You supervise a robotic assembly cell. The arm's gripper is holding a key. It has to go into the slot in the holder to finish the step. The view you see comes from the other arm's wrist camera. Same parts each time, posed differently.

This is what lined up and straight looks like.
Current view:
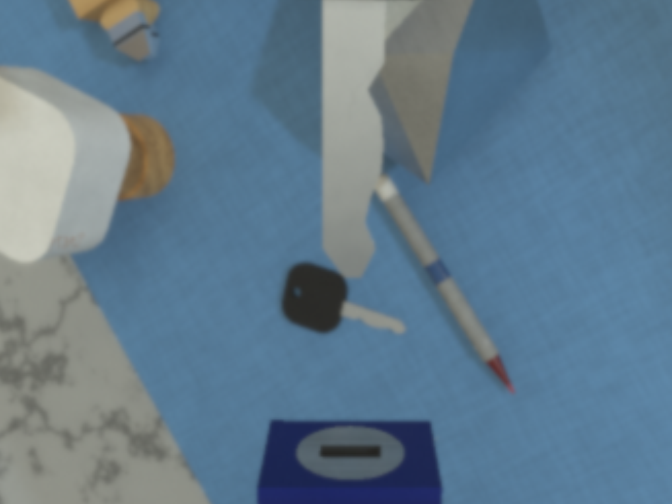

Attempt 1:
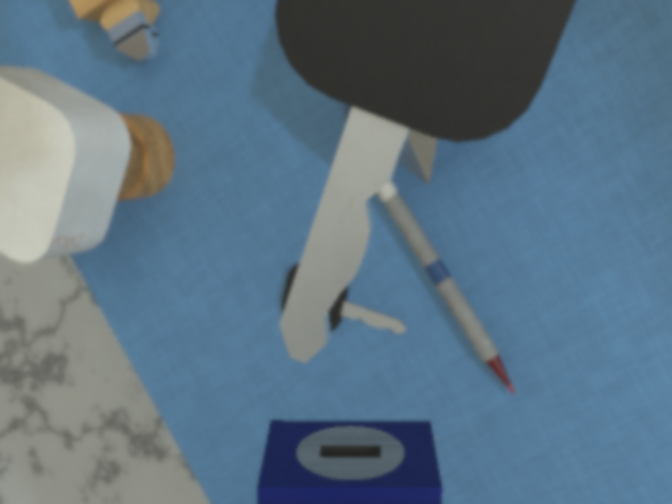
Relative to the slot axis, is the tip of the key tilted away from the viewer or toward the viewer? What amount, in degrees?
Away, 2°
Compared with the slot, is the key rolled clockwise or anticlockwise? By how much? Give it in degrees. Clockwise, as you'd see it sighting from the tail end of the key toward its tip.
Clockwise, 12°
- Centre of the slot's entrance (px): (350, 451)

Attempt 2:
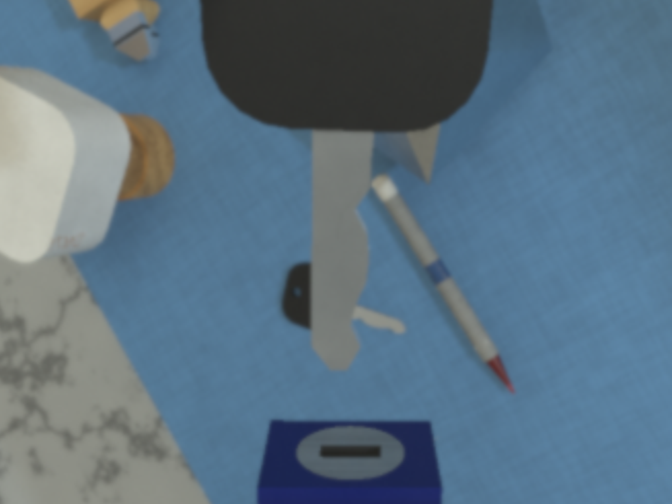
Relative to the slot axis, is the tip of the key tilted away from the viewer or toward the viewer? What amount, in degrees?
Away, 8°
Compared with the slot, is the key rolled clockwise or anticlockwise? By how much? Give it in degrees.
0°
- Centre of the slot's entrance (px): (350, 451)

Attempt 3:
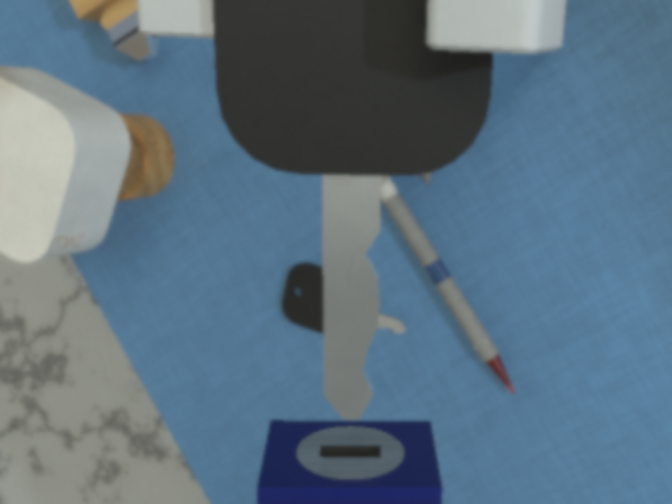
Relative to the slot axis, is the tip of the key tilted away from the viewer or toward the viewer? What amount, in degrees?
0°
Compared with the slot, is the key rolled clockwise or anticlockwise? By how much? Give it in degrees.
0°
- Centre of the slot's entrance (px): (350, 451)

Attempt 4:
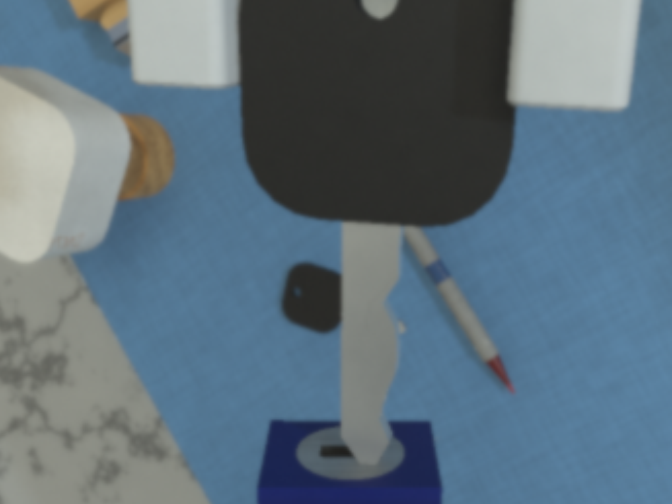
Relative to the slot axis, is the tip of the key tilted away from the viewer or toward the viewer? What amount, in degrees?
0°
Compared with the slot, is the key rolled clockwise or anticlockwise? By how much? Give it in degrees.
Clockwise, 13°
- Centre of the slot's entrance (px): (350, 451)

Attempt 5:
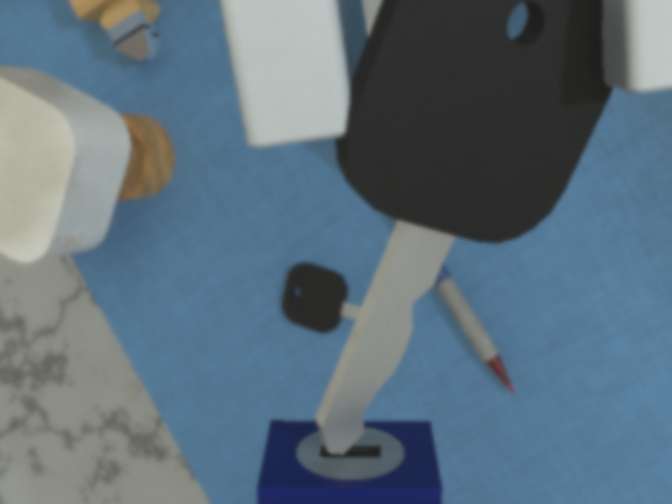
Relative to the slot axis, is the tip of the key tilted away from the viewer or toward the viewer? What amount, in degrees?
0°
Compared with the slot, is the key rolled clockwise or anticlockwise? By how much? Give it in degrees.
Anticlockwise, 25°
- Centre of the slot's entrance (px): (350, 451)

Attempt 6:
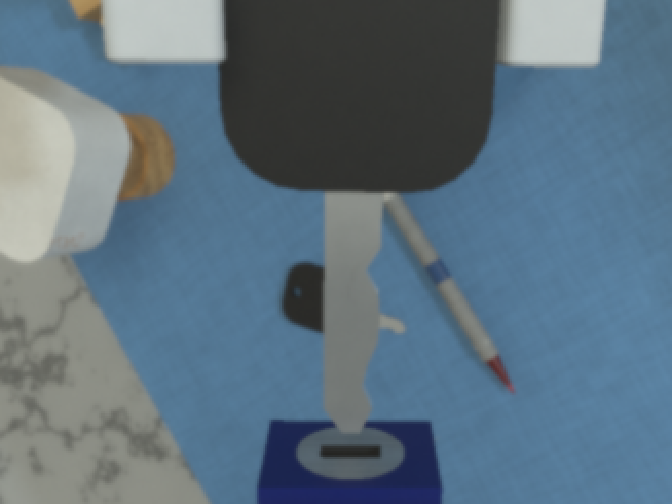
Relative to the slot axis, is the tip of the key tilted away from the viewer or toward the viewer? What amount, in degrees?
0°
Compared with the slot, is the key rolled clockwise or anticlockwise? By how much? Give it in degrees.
0°
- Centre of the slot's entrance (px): (350, 451)

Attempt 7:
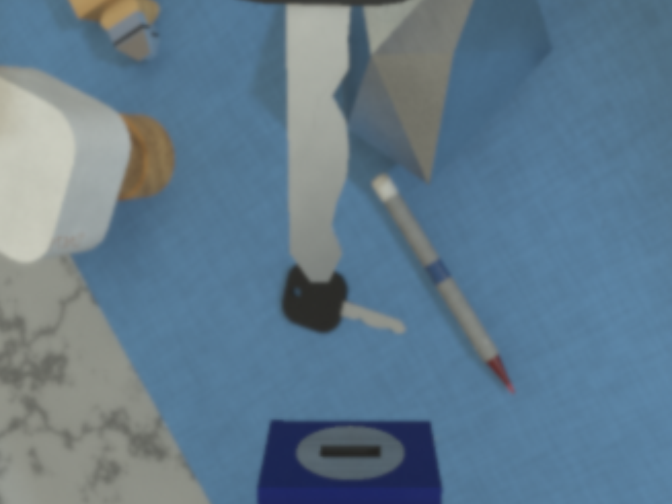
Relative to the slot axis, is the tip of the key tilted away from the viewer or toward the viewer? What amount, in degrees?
0°
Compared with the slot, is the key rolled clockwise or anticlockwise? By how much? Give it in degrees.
0°
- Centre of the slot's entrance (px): (350, 451)
